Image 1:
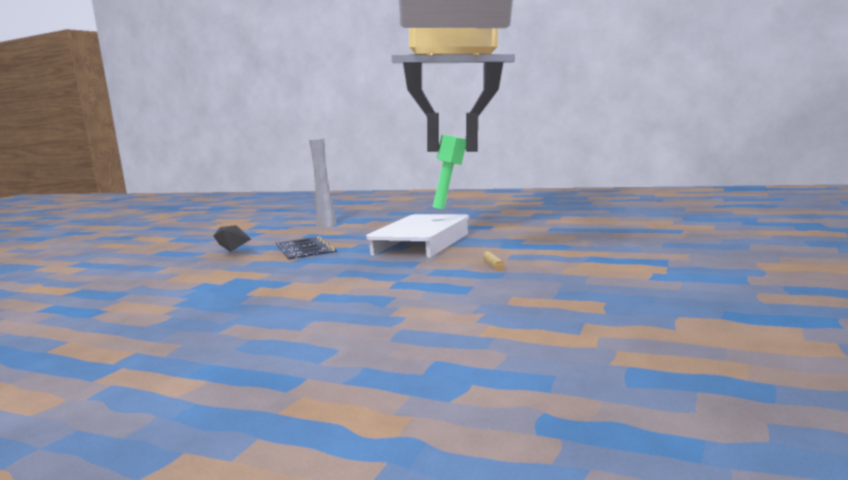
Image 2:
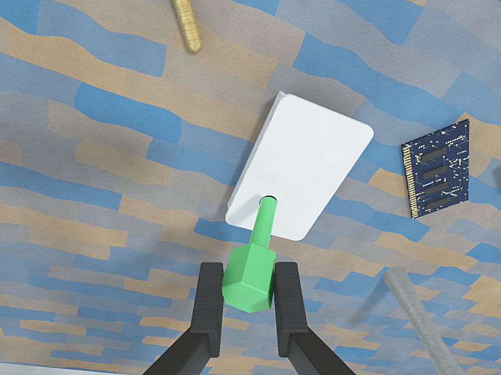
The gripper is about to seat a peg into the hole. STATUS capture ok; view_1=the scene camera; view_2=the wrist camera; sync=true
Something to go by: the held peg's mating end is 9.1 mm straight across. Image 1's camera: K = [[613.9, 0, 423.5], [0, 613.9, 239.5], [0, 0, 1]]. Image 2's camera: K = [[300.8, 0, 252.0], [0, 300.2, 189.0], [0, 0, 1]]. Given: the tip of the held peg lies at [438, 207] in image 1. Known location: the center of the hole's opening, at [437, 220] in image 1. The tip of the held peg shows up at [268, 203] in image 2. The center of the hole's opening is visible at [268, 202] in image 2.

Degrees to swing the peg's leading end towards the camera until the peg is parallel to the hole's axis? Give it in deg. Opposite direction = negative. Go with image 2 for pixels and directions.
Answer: -2

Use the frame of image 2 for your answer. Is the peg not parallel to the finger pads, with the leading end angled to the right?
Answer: Yes

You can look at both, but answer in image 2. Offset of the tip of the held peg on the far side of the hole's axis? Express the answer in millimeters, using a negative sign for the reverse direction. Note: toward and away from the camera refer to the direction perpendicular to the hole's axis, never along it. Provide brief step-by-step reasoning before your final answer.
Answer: Image 2: leading end at [268, 203], hole at [268, 202]
Image 1: leading end at [438, 207], hole at [437, 220]
Let g be the gap along the axis, d the offset away from image 2's camera, and s the offset to the right in image 2
s ≈ 0.3 mm
In image 2 it looks 0.2 mm out along the axis: 0.63 g + 0.78 d = 0.2
In image 1 it looks 9.6 mm out along the axis: 0.98 g + 0.18 d - 0.03 s = 9.6
Solving: g = 11.5 mm, d = -9.0 mm
Final answer: -9.0

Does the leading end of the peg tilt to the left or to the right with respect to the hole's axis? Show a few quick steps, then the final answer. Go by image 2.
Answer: Leading end at [268, 203]
50 mm back along its center line: [249, 283]
If it were straight, that would be at [284, 279]
The difference has a component of 36.2 px to the left
At about 2.44 px/mm, that's 36.2 / 2.44 = 14.8 mm
Its back end leans asin(14.8 / 50) = 17° that way, so its leading end points to the right
Final answer: Right
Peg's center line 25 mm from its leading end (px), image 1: [445, 177]
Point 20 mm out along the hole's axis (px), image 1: [436, 195]
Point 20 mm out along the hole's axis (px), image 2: [273, 225]
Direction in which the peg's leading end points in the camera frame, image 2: [0.21, -0.63, 0.75]
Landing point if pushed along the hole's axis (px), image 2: [266, 190]
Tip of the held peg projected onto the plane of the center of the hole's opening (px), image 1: [439, 222]

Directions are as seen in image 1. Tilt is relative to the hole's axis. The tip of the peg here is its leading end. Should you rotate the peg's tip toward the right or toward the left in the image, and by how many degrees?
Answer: Toward the right, 17°

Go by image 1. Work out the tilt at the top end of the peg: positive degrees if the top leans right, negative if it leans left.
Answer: +17°
